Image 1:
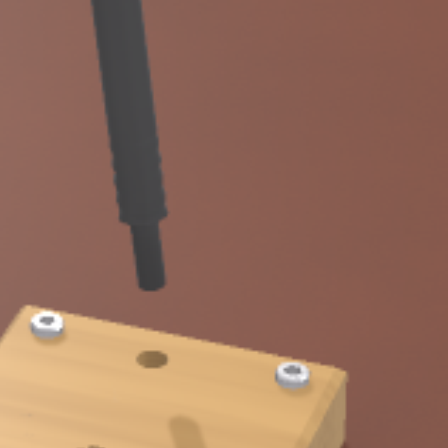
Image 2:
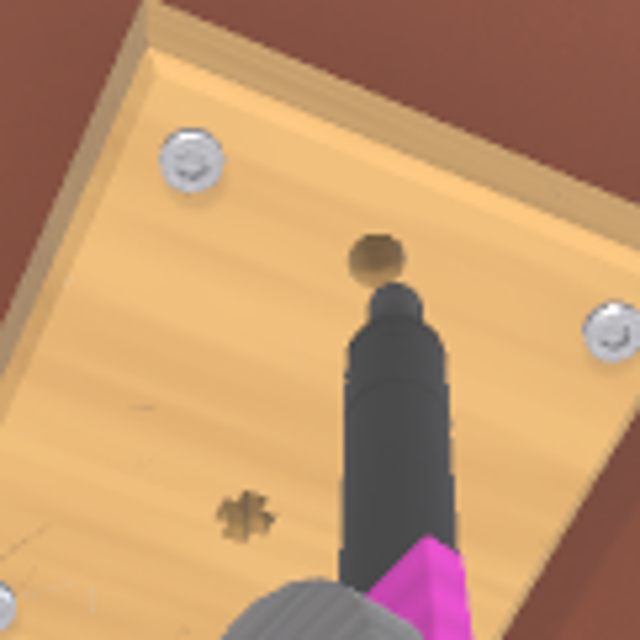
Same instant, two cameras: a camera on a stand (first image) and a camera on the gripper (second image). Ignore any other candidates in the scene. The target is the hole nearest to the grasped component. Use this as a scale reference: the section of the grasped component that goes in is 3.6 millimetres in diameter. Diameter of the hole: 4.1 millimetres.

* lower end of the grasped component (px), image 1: [152, 284]
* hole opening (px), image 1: [152, 359]
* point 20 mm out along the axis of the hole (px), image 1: [153, 222]
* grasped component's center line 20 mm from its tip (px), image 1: [133, 138]
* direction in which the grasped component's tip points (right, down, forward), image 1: [0.13, 0.93, 0.34]
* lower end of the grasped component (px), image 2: [395, 307]
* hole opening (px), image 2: [376, 260]
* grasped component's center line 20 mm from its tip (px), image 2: [397, 427]
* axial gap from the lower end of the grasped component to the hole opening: 10 mm
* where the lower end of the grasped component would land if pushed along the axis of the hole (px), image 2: [378, 242]
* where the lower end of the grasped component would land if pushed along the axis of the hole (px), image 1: [151, 353]

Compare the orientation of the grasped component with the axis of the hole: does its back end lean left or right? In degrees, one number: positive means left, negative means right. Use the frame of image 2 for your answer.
+5

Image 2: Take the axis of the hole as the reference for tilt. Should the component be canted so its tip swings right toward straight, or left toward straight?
Left

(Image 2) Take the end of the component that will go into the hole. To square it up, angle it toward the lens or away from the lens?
Toward the lens

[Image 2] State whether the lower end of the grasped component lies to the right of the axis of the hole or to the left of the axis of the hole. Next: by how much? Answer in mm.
0 mm

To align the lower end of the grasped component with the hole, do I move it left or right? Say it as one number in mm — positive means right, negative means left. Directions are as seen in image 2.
0

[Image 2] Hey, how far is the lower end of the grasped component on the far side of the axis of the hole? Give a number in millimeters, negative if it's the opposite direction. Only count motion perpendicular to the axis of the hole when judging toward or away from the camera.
-1
